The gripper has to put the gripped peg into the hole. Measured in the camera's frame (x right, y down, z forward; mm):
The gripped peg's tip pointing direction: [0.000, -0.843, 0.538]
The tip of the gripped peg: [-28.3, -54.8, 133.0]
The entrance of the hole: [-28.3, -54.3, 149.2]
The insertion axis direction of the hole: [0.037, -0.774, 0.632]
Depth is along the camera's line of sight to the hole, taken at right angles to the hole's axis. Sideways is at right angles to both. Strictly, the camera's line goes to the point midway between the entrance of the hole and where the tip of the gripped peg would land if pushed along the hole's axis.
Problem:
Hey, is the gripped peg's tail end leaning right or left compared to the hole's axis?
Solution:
Right
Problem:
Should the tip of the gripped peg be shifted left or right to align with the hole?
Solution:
Right
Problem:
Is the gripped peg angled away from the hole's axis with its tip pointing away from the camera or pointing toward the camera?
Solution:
Toward
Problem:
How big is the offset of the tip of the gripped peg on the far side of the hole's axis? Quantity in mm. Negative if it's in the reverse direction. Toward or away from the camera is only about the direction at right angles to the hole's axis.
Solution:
-12
